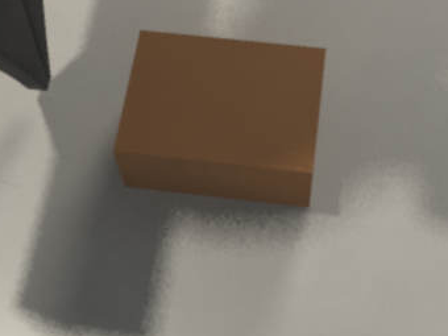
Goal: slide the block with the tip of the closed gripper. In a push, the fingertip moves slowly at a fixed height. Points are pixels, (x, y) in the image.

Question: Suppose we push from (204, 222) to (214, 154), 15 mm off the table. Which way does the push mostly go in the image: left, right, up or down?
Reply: up

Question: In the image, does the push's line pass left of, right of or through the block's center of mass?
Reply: Through it

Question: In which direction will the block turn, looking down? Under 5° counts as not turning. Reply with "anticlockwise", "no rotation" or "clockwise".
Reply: no rotation
